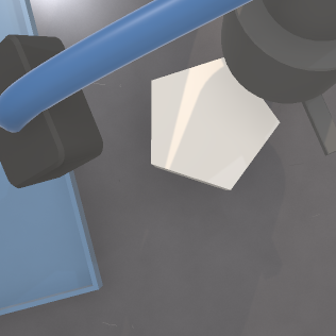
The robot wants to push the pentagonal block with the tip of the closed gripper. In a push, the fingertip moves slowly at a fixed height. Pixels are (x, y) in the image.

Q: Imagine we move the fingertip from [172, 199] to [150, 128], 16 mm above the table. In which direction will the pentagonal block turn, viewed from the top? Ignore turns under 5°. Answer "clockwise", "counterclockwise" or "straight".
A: clockwise
